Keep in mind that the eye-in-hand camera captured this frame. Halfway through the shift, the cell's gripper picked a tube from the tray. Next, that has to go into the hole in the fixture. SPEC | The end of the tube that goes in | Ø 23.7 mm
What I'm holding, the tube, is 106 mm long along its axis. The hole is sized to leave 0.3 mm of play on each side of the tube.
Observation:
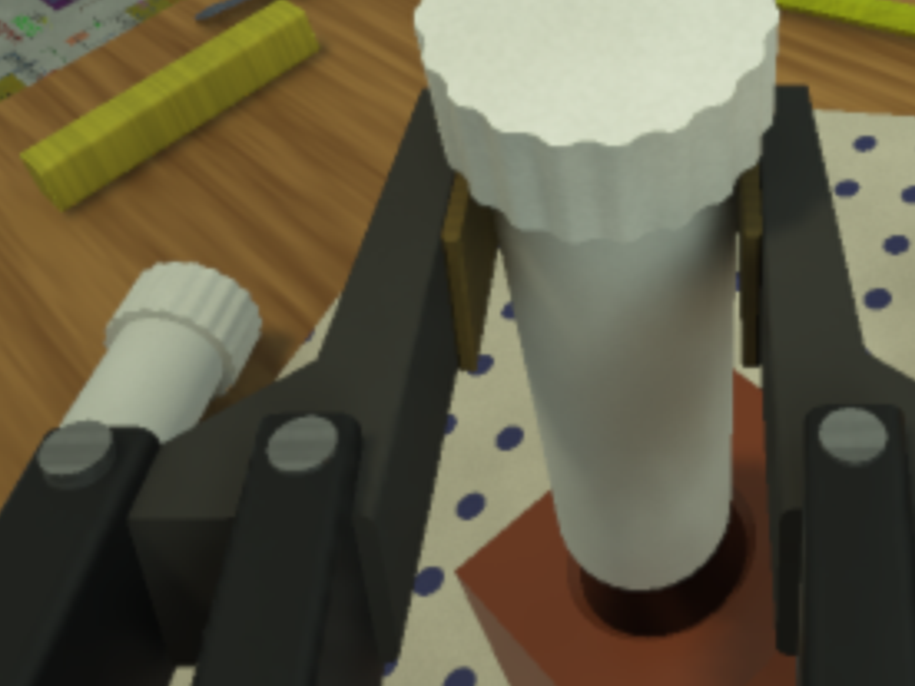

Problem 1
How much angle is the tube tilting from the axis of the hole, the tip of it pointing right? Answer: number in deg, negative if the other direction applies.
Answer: -5
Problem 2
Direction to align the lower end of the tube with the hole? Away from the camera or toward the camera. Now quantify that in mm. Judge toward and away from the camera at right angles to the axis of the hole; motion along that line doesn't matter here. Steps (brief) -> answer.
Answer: Tip at (644, 501), hole at (661, 548)
Gap along the axis ≈ 10.4 mm
Pushed straight in, it lands at (661, 548)
Its miss has a component of 0.2 px toward the camera
Scale that way ≈ 6.0 px/mm
Offset = 0.2 / 6.0 = 0.0 mm
=> 0.0 mm
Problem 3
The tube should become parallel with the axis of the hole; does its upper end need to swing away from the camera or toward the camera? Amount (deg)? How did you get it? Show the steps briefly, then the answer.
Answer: If it were straight, the tube would be seen about 40° from end-on
It's seen about 21° from end-on
Its upper end leans 40 - 21 = 19° toward the camera, so its tip points away from the camera
=> Away, 19°
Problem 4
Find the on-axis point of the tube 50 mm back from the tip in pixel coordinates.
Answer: (628, 327)
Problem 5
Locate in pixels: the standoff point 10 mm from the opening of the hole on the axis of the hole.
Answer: (644, 503)
